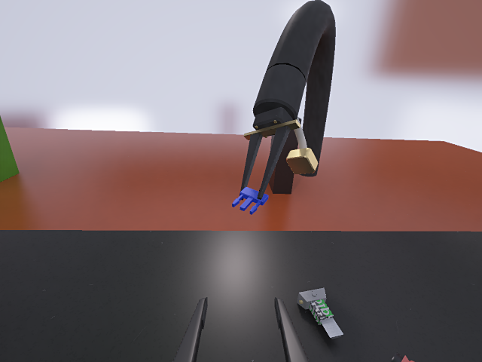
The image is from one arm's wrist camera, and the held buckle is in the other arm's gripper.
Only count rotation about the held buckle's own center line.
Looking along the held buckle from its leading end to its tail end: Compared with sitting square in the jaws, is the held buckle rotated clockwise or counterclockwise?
clockwise

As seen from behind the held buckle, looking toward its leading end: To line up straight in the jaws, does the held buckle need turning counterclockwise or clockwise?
clockwise

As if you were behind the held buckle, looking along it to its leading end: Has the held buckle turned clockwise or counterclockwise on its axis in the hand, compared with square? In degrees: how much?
counterclockwise, 29°

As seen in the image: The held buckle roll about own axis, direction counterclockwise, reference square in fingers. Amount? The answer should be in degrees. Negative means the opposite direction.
-29
